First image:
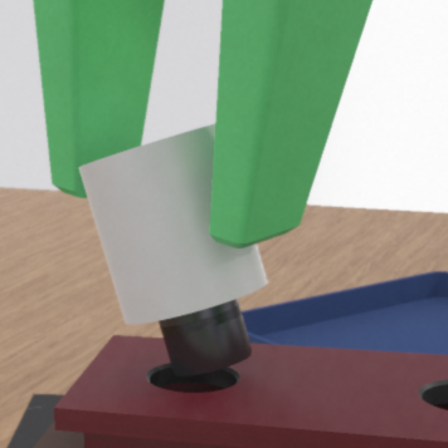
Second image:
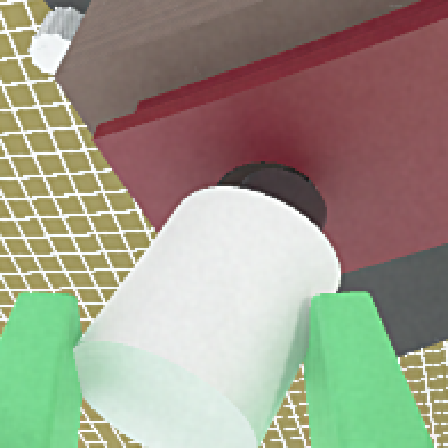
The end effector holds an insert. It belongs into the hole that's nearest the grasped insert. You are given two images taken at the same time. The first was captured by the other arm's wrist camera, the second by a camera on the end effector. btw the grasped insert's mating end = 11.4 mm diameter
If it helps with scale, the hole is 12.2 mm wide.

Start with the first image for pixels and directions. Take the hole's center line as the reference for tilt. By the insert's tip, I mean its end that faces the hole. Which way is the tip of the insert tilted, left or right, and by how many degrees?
Right, 16 degrees

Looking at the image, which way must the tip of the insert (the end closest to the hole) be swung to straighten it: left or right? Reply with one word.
left

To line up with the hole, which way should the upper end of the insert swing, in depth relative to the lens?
Toward the lens

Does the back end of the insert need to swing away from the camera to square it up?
No

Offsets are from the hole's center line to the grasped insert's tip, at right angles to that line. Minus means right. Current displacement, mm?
-3 mm

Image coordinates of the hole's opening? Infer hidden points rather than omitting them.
(192, 376)

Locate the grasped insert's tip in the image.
(213, 364)

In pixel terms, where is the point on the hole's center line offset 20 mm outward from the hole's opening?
(193, 239)

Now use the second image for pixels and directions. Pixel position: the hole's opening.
(266, 201)

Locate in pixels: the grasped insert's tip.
(284, 202)

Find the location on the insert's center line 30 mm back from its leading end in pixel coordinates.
(168, 393)

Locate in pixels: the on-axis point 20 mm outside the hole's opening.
(252, 325)

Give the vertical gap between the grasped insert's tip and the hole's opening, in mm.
2 mm

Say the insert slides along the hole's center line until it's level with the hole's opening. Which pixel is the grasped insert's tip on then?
(285, 192)

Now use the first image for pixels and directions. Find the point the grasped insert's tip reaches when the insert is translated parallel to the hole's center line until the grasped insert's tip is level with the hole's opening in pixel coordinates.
(213, 376)

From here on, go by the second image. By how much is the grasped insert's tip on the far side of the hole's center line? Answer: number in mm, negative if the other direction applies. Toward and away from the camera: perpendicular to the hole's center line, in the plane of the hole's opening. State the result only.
-2
